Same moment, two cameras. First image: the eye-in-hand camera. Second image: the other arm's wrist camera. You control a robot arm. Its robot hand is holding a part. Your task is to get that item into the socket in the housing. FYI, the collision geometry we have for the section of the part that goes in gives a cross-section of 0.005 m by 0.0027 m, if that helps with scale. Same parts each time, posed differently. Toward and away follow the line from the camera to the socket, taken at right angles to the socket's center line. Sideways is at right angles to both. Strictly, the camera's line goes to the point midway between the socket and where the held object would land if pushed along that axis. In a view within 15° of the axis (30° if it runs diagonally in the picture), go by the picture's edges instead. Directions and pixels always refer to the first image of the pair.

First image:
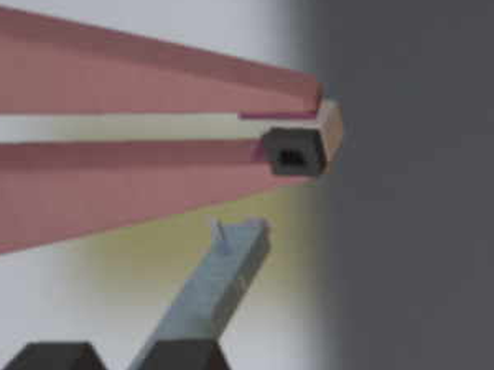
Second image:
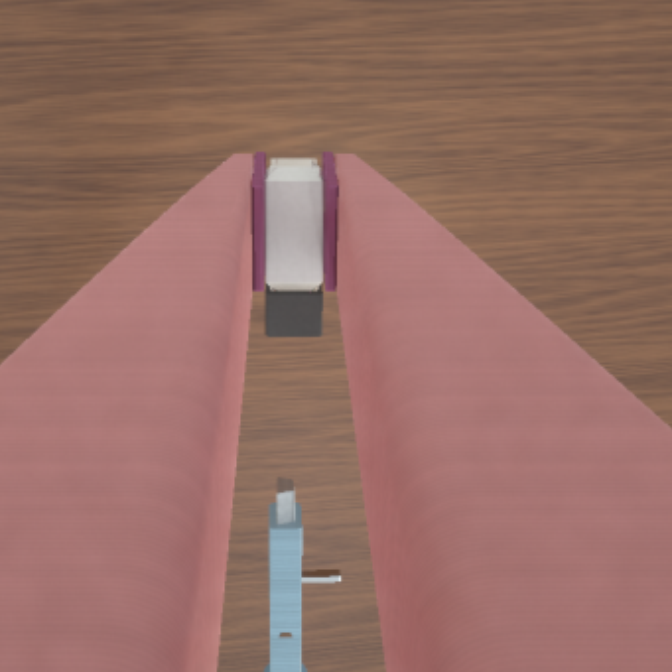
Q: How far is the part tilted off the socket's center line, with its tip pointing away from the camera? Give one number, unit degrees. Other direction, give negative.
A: 0
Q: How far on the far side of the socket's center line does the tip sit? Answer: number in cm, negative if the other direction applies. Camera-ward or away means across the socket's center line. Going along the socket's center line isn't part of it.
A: 0.1
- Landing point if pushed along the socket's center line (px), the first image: (294, 164)
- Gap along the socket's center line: 2.6 cm

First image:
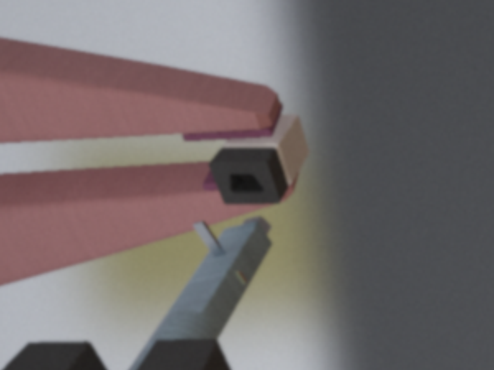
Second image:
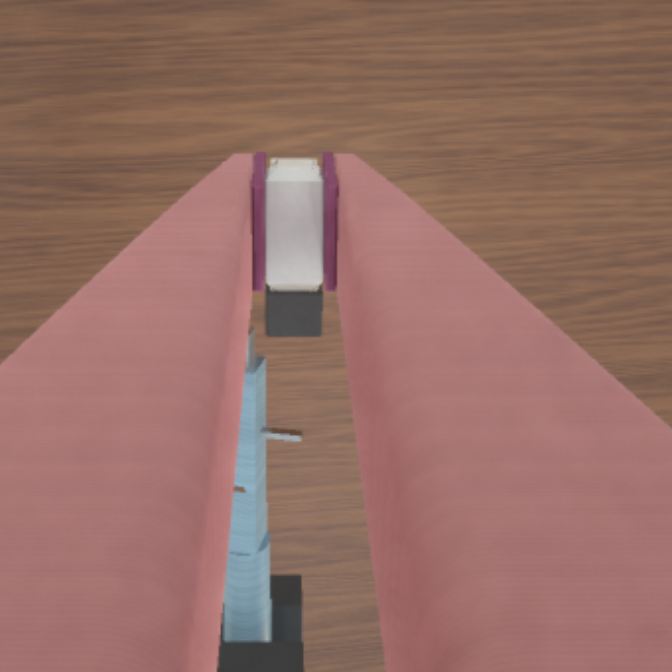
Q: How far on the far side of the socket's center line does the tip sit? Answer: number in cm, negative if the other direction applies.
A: 0.5
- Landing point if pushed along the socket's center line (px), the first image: (258, 221)
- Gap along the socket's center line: 0.1 cm

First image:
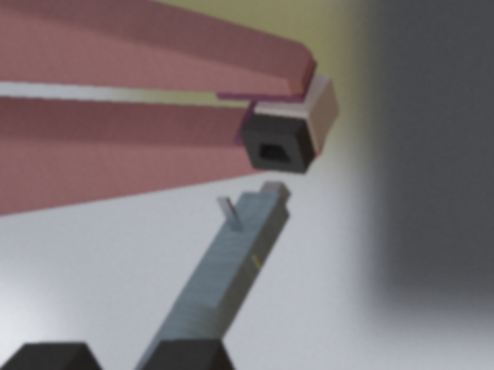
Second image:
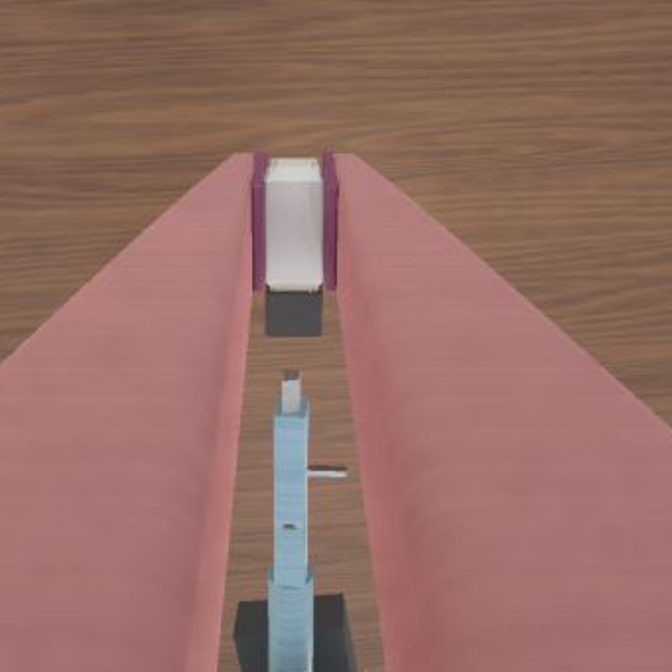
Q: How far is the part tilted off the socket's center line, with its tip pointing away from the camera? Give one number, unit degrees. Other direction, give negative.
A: 0
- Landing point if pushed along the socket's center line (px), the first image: (294, 157)
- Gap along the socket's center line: 1.0 cm

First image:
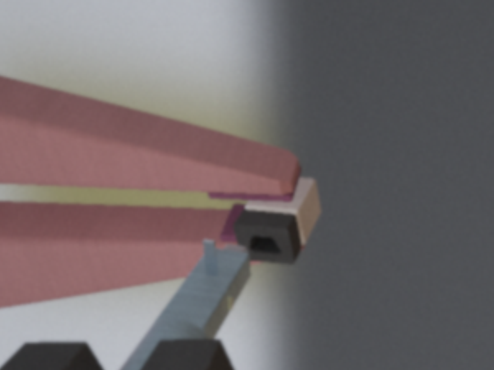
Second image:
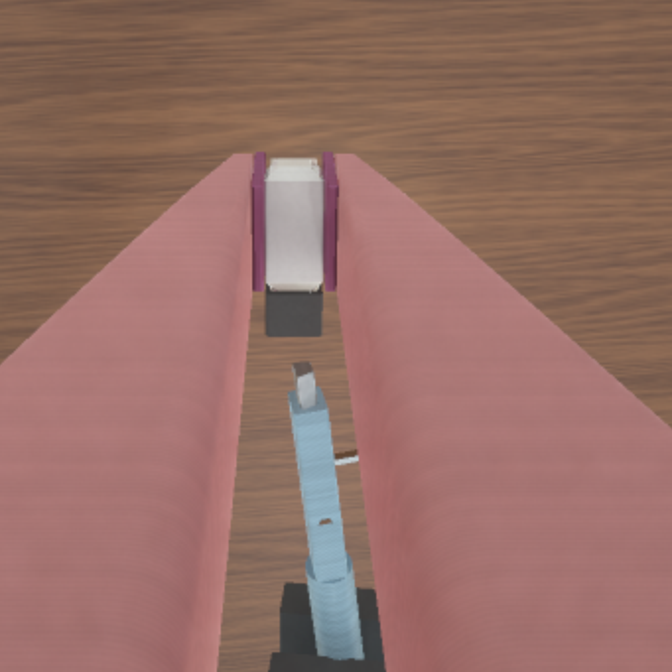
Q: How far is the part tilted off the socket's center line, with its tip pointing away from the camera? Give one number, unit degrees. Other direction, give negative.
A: 8
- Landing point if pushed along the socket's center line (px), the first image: (245, 237)
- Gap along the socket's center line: 0.6 cm

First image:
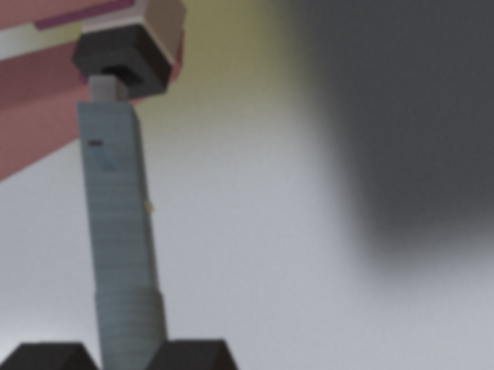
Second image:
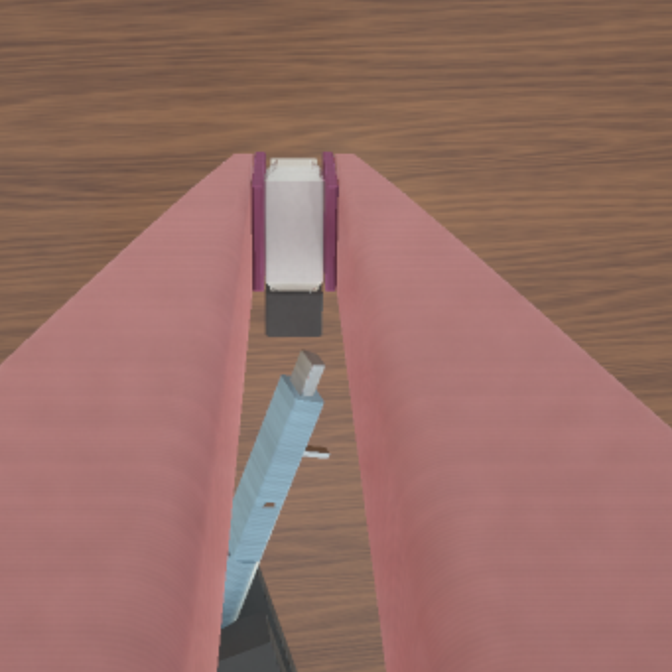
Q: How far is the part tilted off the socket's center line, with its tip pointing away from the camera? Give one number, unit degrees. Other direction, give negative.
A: -12
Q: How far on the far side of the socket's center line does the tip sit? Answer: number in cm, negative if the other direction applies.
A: -0.3
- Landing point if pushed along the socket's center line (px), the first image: (112, 57)
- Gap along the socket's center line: 0.6 cm
